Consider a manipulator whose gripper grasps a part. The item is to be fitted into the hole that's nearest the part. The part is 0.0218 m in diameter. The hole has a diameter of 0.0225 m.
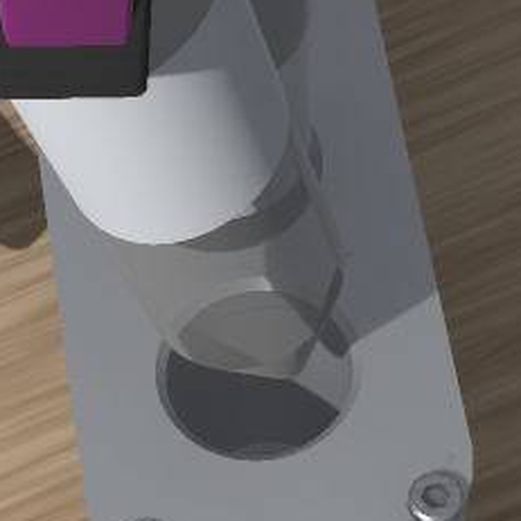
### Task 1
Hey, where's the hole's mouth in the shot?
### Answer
(258, 367)

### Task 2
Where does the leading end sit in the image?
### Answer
(285, 357)

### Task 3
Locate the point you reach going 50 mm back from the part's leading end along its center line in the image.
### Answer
(163, 116)

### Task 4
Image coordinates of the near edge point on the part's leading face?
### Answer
(287, 378)

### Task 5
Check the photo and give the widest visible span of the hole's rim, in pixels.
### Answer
189 px

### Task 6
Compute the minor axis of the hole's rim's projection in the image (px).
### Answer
165 px

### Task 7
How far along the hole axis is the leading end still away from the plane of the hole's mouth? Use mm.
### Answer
2.1 mm

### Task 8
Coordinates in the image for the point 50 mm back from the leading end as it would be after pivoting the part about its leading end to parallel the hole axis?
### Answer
(275, 80)

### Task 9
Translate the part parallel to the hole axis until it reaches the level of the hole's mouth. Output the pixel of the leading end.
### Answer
(286, 366)

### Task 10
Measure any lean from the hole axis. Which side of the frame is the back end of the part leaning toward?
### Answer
Left

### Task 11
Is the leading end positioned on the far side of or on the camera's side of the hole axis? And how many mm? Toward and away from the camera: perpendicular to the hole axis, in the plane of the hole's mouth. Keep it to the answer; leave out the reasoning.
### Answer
Camera's side, 0.2 mm

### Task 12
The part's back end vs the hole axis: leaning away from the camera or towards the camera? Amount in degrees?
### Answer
Towards, 2°

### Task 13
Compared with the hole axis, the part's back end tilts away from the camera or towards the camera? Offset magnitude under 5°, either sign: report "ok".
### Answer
ok
